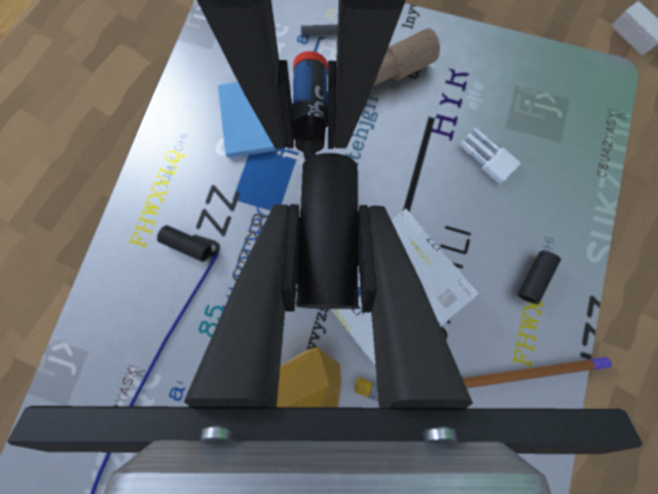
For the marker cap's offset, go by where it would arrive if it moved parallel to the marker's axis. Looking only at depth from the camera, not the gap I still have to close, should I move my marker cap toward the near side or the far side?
Toward the far side.
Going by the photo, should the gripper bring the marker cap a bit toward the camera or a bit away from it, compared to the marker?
A bit away from the camera, 10.0 mm.
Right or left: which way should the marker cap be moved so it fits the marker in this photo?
left
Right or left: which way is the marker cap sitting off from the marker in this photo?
right
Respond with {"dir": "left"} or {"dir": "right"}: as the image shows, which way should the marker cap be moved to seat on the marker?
{"dir": "left"}
